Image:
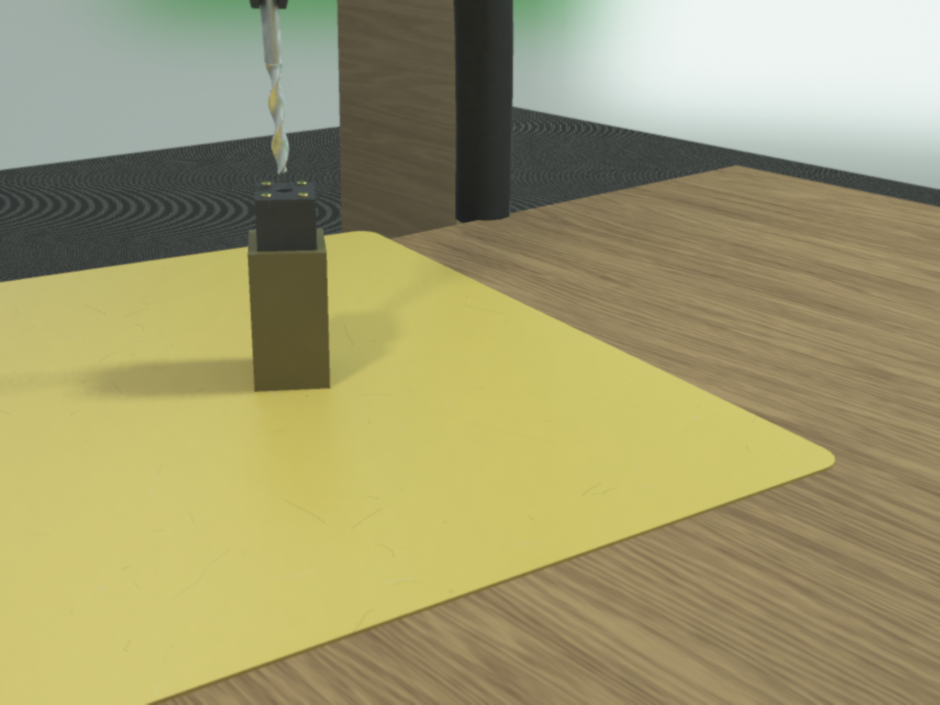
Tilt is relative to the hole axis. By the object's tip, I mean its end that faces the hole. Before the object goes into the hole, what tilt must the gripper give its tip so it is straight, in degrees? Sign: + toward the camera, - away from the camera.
+6°
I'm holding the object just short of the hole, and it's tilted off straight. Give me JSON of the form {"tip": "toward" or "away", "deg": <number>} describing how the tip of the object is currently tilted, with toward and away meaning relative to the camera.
{"tip": "away", "deg": 6}
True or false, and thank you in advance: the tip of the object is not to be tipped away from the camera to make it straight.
True
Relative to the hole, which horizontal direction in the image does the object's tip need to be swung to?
Left
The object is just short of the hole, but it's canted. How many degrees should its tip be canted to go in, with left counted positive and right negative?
+2°
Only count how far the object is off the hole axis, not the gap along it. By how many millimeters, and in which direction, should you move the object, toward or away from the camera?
3.4 mm toward the camera
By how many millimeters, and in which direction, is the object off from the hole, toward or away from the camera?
3.4 mm away from the camera
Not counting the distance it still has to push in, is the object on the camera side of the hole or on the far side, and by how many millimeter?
On the far side, 3.4 mm.
